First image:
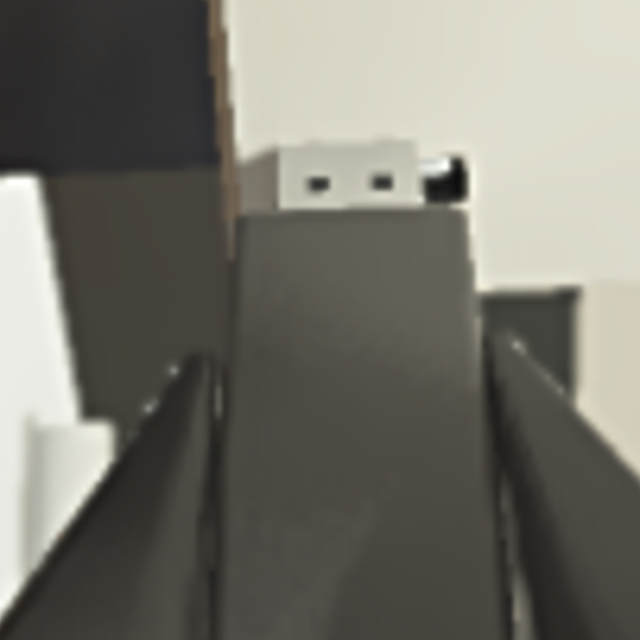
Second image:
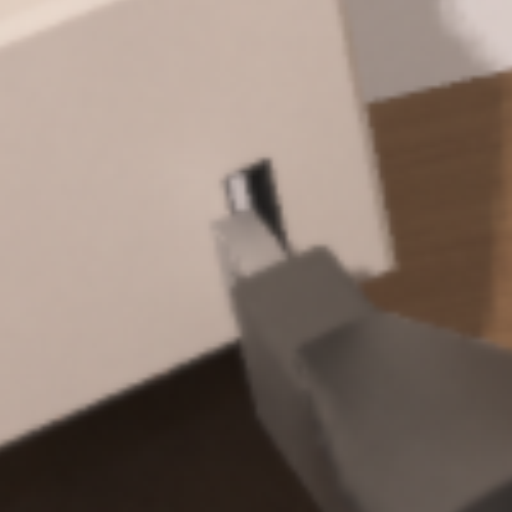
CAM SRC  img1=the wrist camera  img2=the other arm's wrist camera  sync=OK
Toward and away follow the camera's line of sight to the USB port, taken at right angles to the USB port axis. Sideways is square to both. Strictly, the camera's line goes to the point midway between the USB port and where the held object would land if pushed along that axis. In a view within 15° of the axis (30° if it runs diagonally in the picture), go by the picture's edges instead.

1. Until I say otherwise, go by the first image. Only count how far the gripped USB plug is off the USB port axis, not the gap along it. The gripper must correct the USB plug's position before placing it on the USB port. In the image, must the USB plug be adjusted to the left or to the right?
To the right
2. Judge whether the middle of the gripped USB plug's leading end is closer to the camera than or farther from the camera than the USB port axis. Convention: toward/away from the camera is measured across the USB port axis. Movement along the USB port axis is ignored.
Closer
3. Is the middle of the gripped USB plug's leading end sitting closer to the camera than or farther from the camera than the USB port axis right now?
Closer
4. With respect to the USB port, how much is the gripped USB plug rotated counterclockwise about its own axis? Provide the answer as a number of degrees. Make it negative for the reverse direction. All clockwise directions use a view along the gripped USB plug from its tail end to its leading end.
0.3
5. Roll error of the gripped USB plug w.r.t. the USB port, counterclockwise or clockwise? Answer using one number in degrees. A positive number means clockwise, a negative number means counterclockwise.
-0.3
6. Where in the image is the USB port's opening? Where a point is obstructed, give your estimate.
[395, 183]
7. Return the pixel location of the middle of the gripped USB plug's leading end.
[349, 162]
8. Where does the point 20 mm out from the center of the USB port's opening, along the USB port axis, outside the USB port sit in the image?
[410, 353]
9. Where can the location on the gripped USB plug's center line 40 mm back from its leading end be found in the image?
[359, 540]
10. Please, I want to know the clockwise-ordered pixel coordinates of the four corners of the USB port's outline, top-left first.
[321, 163], [466, 155], [468, 203], [324, 210]
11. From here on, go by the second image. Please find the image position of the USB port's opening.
[256, 216]
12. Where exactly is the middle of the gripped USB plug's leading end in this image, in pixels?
[240, 258]
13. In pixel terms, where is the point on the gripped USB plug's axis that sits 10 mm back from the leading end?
[282, 318]
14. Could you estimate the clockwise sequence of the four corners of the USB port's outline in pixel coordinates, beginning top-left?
[221, 177], [269, 156], [290, 254], [244, 275]
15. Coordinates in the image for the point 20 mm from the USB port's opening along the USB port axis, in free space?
[348, 332]
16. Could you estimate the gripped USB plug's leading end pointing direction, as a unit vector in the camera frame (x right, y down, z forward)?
[-0.49, -0.54, 0.68]
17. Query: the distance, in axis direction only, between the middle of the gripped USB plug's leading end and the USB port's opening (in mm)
0.3 mm
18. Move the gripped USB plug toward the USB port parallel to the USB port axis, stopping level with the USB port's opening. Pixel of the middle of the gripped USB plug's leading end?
[238, 257]
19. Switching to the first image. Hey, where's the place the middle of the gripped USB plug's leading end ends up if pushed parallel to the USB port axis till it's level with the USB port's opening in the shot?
[349, 160]
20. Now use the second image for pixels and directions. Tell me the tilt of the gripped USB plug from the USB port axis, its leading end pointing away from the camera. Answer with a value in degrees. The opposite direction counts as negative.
-0.7
